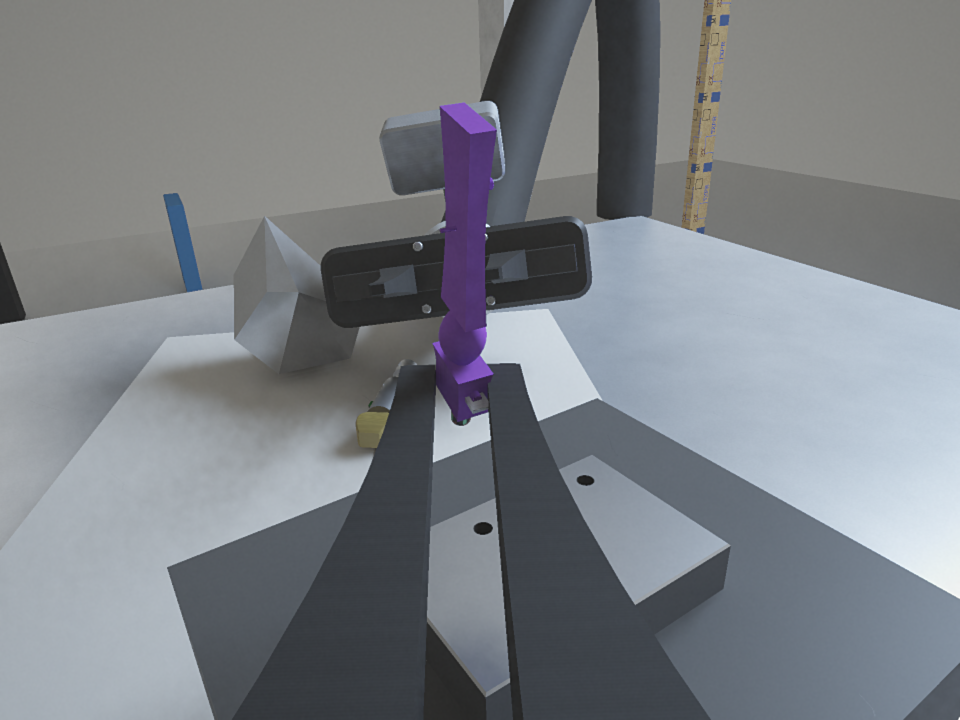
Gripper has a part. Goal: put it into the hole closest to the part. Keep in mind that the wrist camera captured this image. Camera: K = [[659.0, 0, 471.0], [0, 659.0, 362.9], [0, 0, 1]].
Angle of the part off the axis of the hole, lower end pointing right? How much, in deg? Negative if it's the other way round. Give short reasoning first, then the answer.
Lower end at (461, 419)
50 mm back along its center line: (465, 187)
If it were straight, that would be at (447, 161)
The difference has a component of 17.3 px right
At about 6.3 px/mm, that's 17.3 / 6.3 = 2.7 mm
Its top leans asin(2.7 / 50) = 3° that way, so its lower end points left
Answer: -3
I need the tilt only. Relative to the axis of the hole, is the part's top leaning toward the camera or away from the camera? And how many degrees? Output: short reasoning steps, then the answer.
If it were straight, the part would be seen about 59° from end-on
It's seen about 44° from end-on
Its top leans 59 - 44 = 15° toward the camera, so its lower end points away from the camera
Answer: toward, 15°
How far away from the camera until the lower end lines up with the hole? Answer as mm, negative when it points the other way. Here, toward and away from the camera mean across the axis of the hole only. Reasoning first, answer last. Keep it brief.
Lower end at (461, 419), hole at (483, 528)
Gap along the axis ≈ 28.5 mm
Pushed straight in, it lands at (466, 531)
Its miss has a component of 2.2 px toward the camera
Scale that way ≈ 3.01 px/mm
Offset = 2.2 / 3.01 = 0.7 mm
Answer: 0.7
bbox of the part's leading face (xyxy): [451, 411, 470, 426]
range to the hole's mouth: 15.0 cm
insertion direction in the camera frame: [0.04, 0.90, 0.43]
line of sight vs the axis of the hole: 50°
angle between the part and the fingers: 76°
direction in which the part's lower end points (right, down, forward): [-0.02, 0.75, 0.66]
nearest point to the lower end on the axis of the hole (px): (478, 416)
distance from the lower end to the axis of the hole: 3.7 mm
